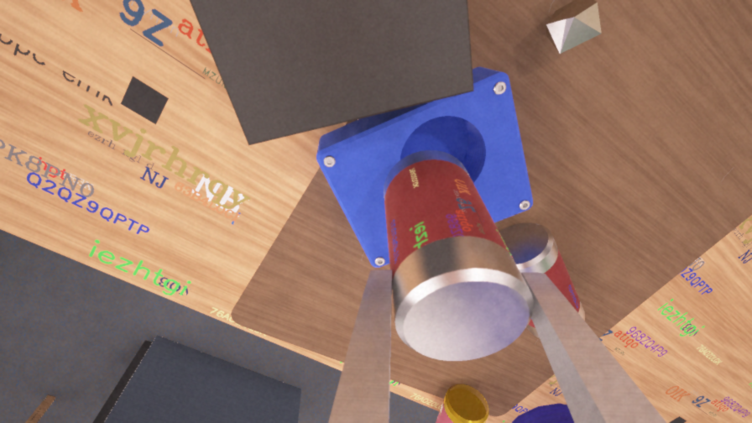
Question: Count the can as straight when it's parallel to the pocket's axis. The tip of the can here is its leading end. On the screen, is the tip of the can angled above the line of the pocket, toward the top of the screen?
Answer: Yes
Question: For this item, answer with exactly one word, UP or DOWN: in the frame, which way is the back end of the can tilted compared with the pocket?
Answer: DOWN
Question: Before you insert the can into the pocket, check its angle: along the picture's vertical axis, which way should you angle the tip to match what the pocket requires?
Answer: Down
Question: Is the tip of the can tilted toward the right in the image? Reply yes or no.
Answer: yes
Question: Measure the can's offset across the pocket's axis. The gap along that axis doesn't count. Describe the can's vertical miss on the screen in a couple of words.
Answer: Too far down
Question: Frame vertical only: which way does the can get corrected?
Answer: Toward the top
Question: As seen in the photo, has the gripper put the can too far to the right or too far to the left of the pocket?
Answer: It has put it too far to the left.
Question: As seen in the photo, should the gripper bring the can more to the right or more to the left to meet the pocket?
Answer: It should bring it more to the right.
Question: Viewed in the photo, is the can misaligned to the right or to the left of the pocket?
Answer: Left
